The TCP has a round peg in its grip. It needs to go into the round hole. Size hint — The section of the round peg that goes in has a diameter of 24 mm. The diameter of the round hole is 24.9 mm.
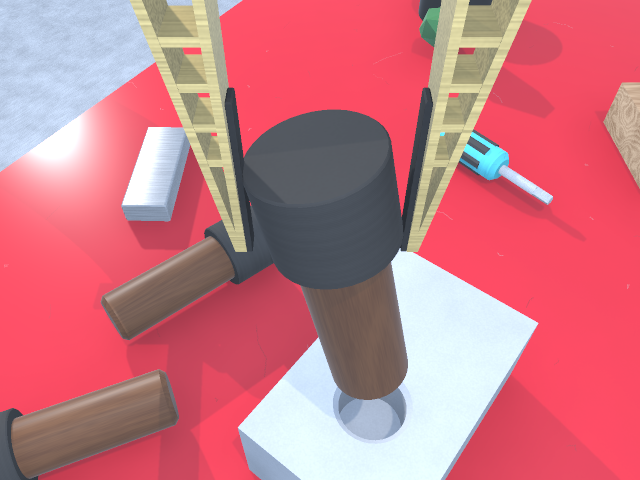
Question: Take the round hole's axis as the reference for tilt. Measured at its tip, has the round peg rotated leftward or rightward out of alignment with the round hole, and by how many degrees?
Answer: Rightward, 12.1°
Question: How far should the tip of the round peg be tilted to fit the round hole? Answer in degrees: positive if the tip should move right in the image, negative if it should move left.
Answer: -12.1°
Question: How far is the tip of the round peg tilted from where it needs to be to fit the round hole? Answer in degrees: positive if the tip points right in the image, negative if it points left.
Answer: +12.1°
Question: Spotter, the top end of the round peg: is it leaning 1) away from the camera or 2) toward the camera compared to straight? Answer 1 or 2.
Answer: 1
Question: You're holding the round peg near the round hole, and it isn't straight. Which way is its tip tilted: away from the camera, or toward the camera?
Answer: toward
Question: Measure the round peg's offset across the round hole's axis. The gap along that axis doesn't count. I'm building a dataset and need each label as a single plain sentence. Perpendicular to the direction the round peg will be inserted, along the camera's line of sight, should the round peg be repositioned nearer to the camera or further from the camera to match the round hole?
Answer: It should be repositioned further from the camera.
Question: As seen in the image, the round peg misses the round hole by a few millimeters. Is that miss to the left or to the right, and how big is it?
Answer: To the left, 2.7 mm
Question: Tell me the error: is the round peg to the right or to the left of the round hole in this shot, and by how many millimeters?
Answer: To the left, 2.7 millimeters
